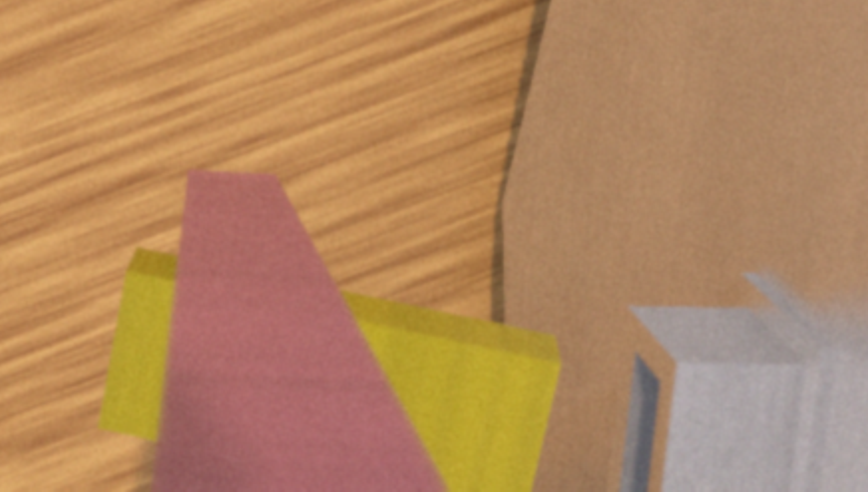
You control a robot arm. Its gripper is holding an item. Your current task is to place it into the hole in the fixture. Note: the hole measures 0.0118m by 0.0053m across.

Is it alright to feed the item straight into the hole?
No. Swing the item's tail end 12° down in the image and 8° towards the camera, pivoting on its leading end. Move the item 1.0 mm down in the image and 6.0 mm away from the camera. Then push it straight in.
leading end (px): [539, 428]
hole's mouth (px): [638, 443]
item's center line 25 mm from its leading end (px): [179, 350]
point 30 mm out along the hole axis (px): [221, 439]
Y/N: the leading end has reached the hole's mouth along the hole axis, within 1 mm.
no
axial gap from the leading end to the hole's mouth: 9.0 mm
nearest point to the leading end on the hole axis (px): [515, 441]
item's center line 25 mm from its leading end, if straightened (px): [172, 424]
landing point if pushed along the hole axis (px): [668, 429]
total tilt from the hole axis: 14°
